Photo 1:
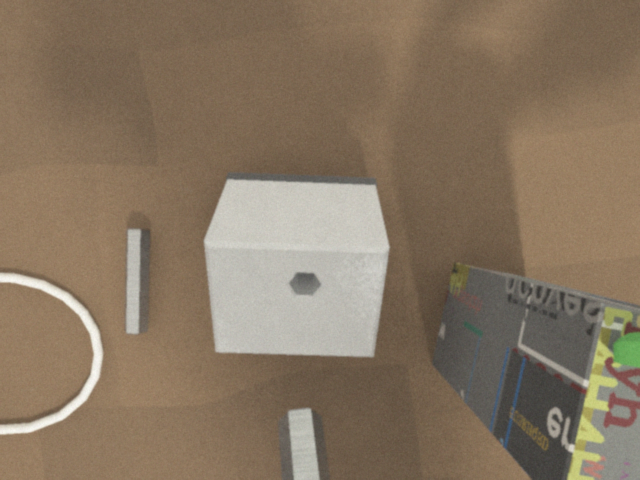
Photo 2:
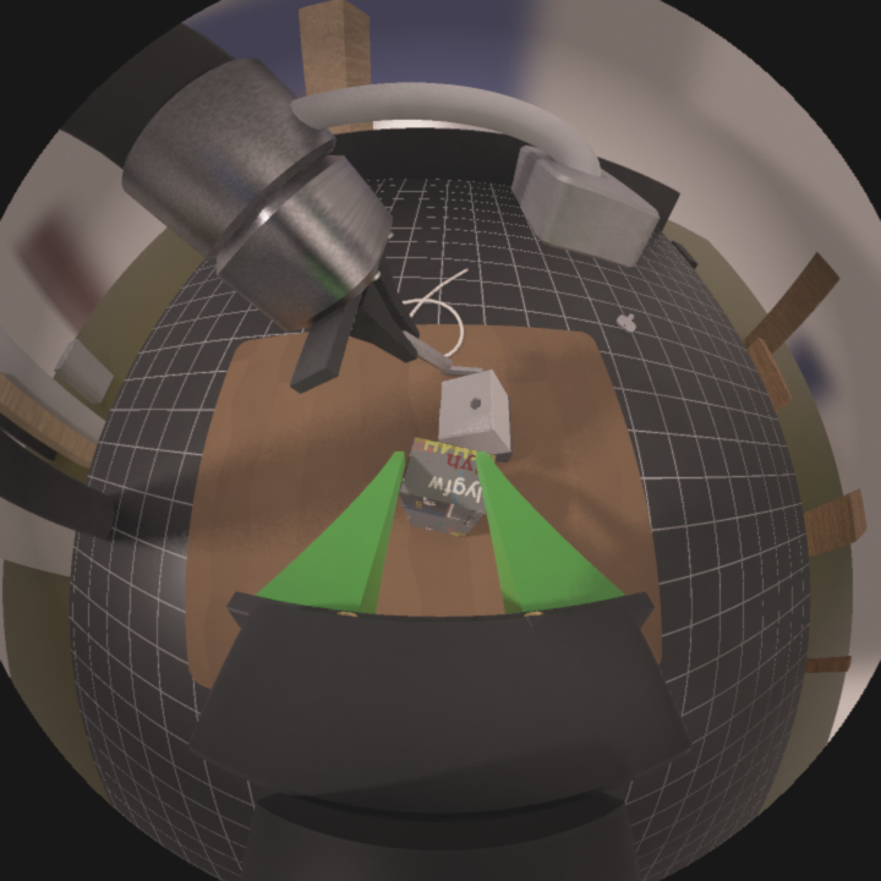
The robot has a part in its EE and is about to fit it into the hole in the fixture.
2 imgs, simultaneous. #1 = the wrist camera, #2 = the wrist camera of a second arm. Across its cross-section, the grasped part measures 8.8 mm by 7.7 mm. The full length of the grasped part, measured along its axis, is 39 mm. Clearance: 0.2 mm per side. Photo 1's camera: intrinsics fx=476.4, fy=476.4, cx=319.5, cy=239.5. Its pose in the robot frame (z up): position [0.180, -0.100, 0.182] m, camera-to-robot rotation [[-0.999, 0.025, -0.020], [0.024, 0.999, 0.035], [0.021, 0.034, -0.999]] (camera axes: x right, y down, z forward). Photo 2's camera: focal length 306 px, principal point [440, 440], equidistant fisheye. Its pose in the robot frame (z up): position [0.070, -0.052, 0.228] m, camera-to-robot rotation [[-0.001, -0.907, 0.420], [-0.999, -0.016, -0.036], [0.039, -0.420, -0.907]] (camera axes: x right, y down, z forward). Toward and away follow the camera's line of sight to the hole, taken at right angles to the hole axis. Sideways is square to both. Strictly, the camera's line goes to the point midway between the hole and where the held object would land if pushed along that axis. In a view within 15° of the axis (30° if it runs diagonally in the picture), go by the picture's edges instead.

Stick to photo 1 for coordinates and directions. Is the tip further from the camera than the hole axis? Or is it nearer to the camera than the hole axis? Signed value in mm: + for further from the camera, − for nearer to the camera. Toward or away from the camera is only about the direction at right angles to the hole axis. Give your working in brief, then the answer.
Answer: Photo 1: tip at [299, 416], hole at [305, 285]
Photo 2: tip at [447, 366], hole at [475, 403]
Let g be the gap along the axis, d the offset away from photo 1's camera, and s the offset to the right in photo 1
s ≈ 0.0 mm
In photo 1 it looks 26.3 mm out along the axis: 0.61 g + 0.79 d = 26.3
In photo 2 it looks 0.8 mm across the axis (right is positive): -0.85 d - 0.53 s = 0.8
Solving: g = 44.3 mm, d = -0.9 mm
Final answer: -0.9
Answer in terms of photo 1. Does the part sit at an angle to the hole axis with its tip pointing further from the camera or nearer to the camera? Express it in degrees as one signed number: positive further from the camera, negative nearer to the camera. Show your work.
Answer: If it were straight, the part would be seen about 53° from end-on
It's seen about 65° from end-on
Its rear end leans 65 - 53 = 12° further from the camera, so its tip points nearer to the camera
Final answer: -12
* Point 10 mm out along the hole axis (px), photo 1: [304, 308]
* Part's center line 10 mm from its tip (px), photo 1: [304, 467]
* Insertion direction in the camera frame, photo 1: [0.00, -0.54, 0.84]
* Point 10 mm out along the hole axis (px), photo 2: [469, 396]
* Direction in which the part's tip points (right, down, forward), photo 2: [0.65, 0.23, 0.72]
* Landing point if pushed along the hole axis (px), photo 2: [476, 403]
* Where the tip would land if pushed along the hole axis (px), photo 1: [305, 282]
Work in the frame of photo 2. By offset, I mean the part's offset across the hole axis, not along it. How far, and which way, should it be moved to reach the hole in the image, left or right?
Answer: 0.8 mm left
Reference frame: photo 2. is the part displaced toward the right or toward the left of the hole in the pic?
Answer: toward the right
